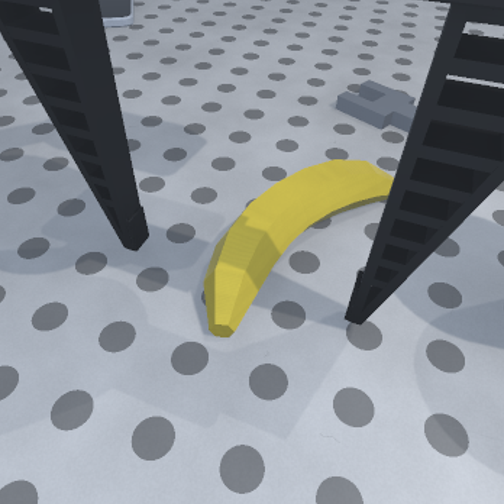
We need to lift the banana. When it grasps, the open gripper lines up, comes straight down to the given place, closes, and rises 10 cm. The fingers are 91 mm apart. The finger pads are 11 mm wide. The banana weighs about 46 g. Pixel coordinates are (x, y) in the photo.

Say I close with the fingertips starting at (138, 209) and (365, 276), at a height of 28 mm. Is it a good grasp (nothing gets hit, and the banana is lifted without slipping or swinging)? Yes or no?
No
